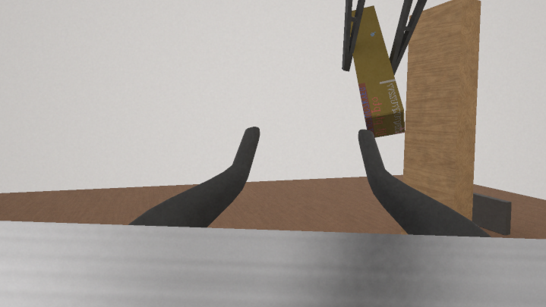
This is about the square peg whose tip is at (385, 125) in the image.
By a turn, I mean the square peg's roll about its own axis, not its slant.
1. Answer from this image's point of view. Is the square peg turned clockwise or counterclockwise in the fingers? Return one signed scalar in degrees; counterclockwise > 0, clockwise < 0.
26
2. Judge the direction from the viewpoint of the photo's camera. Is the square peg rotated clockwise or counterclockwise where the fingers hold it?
counterclockwise
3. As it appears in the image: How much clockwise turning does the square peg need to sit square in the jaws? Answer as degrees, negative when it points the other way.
26
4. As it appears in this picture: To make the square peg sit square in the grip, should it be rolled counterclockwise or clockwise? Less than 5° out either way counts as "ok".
clockwise
